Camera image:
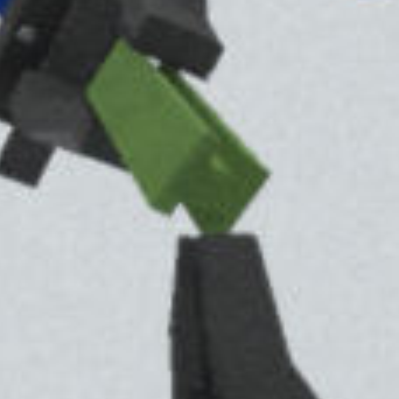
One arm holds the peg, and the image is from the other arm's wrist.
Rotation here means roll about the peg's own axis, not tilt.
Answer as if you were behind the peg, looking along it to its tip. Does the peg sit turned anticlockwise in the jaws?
yes
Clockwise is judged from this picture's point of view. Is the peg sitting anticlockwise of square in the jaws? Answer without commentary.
no
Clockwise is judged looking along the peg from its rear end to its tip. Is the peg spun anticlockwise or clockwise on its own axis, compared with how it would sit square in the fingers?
anticlockwise
